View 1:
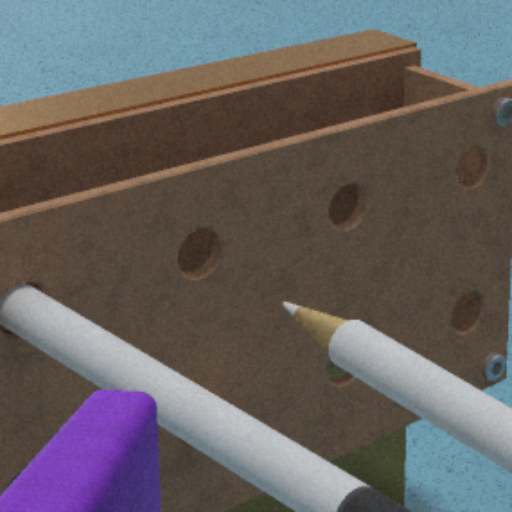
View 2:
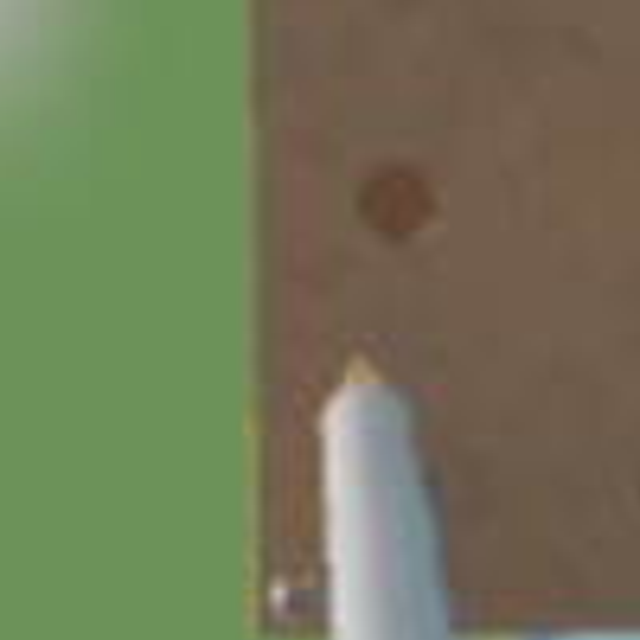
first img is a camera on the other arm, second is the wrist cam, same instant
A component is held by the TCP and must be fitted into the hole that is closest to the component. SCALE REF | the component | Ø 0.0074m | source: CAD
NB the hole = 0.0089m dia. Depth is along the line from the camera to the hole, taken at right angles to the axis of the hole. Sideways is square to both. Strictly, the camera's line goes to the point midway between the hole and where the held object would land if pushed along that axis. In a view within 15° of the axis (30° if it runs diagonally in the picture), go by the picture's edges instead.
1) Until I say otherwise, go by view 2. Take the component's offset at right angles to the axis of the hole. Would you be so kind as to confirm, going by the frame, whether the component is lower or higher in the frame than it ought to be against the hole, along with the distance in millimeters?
Lower, 8 mm

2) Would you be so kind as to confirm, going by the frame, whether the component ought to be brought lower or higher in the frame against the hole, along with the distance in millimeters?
Higher, 8 mm

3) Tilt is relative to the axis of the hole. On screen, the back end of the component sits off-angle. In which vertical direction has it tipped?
Down

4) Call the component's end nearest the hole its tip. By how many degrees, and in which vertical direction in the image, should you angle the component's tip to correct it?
3° down
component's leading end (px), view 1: (284, 304)
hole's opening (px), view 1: (201, 253)
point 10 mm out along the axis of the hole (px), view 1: (234, 270)
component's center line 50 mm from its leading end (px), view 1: (489, 427)
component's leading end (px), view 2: (359, 361)
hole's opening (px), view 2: (398, 204)
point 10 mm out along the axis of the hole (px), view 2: (401, 222)
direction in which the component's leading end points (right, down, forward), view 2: [-0.07, -0.33, 0.94]
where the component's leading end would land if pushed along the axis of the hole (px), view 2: (354, 277)
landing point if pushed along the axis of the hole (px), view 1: (159, 240)
